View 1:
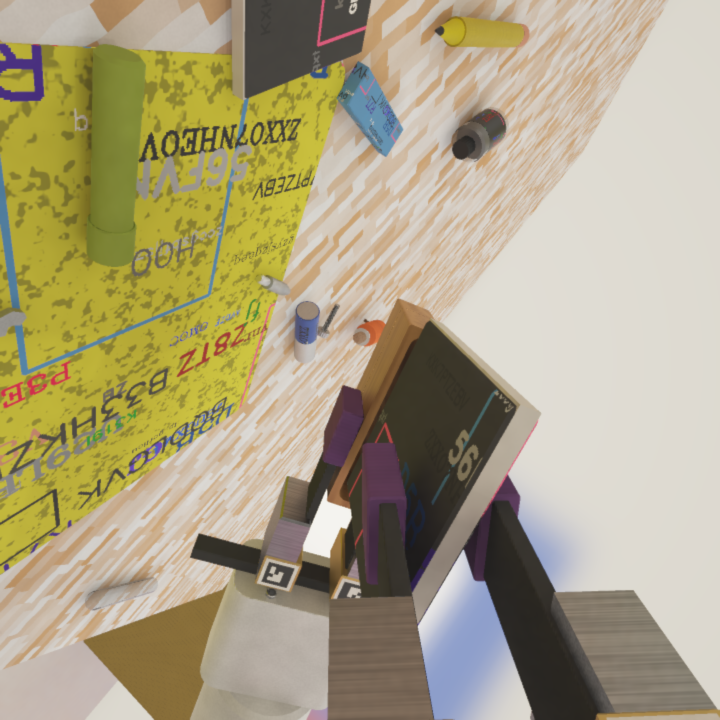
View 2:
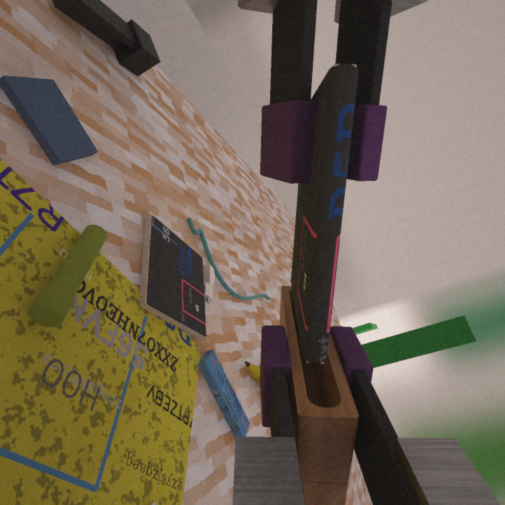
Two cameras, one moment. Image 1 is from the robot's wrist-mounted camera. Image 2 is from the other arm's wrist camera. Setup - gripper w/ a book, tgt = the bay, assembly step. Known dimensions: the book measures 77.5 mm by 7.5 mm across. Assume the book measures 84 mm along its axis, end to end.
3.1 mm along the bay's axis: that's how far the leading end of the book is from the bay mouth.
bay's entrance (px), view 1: (383, 425)
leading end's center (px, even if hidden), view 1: (392, 408)
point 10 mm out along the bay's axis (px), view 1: (386, 437)
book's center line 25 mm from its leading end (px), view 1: (404, 436)
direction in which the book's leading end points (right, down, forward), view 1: [-0.09, -0.30, 0.95]
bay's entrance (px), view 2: (308, 331)
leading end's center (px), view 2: (304, 312)
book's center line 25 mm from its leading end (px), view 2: (309, 254)
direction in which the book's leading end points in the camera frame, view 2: [-0.04, 0.97, 0.25]
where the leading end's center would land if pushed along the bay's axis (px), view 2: (303, 319)
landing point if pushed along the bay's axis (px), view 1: (392, 405)

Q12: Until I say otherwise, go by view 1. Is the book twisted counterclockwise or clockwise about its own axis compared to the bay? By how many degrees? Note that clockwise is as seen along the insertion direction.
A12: 1.8° clockwise

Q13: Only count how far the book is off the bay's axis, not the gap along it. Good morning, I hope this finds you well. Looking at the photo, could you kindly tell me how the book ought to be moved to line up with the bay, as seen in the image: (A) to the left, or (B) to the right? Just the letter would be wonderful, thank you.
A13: A

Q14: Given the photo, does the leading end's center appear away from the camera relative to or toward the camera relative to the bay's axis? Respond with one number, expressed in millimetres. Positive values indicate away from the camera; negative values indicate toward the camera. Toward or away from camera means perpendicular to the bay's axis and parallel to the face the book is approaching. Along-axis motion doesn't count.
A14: -8.4

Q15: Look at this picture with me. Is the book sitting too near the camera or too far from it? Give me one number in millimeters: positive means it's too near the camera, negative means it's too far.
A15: +8.4 mm

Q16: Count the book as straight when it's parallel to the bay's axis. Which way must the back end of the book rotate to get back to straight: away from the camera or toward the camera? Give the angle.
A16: Away from the camera, 2.7°

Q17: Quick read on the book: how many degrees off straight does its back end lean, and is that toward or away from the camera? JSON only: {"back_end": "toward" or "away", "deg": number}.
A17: {"back_end": "toward", "deg": 2.7}

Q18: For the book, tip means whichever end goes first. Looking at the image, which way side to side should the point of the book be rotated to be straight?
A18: Right

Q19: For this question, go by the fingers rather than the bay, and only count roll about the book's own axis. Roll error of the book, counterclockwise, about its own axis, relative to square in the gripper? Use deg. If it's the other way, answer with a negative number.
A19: -24.4

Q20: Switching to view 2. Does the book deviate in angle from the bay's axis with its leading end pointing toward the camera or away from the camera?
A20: toward

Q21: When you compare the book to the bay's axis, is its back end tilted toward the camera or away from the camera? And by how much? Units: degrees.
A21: 4.4° away

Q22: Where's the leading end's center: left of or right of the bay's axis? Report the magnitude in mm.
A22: 2.3 mm left

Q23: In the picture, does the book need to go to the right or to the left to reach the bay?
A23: It needs to go to the right.
